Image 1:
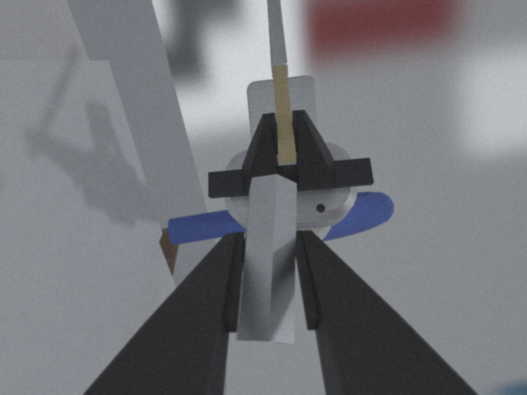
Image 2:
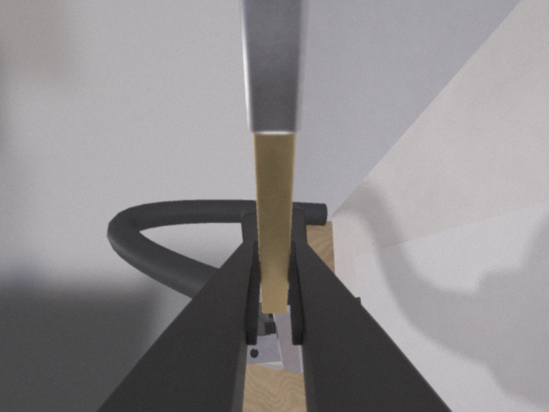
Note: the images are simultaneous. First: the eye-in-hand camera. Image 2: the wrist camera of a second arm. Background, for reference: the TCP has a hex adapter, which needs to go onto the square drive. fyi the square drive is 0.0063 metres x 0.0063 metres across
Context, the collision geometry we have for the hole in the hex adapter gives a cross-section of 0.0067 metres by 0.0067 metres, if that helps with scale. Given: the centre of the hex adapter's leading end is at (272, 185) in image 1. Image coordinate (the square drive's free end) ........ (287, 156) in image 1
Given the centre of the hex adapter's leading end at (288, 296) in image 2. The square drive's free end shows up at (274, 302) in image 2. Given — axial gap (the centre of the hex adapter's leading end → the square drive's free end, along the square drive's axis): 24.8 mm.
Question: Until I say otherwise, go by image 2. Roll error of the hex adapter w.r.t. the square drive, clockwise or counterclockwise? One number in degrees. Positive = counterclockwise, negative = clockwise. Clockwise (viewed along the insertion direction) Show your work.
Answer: Across its leading end, its midline runs from (271, 301) to (305, 292)
Matched to the square drive, that would run from (271, 297) to (306, 295)
So it's rolled about 15° clockwise
Answer: -15
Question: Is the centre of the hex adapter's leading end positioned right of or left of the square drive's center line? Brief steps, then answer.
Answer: Leading end at (288, 296), square drive at (274, 302)
Gap along the axis ≈ 24.8 mm
Pushed straight on, it lands at (291, 253)
Its miss has a component of 15.1 px right
Scale that way ≈ 3.53 px/mm
Offset = 15.1 / 3.53 = 4.3 mm
Answer: right
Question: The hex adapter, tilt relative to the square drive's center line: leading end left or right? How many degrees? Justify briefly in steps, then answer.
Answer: Leading end at (288, 296)
30 mm back along its center line: (294, 344)
If it were straight, that would be at (286, 334)
The difference has a component of 7.8 px right
At about 2.42 px/mm, that's 7.8 / 2.42 = 3.2 mm
Its tail end leans asin(3.2 / 30) = 6° that way, so its leading end points left
Answer: left, 6 degrees
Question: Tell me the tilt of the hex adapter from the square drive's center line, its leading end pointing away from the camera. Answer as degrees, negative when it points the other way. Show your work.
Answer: Leading end at (288, 296)
30 mm back along its center line: (294, 344)
If it were straight, that would be at (286, 334)
The difference has a component of 9.8 px closer to the camera
At about 2.39 px/mm, that's 9.8 / 2.39 = 4.1 mm
Its tail end leans asin(4.1 / 30) = 8° that way, so its leading end points farther from the camera
Answer: 8
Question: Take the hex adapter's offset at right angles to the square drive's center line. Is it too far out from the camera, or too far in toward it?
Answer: Too far out from the camera, 16.3 mm.
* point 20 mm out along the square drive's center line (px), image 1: (291, 201)
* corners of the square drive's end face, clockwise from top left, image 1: (278, 151), (295, 150), (296, 161), (279, 163)
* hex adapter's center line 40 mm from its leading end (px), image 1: (263, 339)
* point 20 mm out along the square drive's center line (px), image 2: (274, 335)
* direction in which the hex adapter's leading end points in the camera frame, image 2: [-0.10, -0.81, -0.58]
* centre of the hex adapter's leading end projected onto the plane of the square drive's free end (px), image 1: (269, 125)
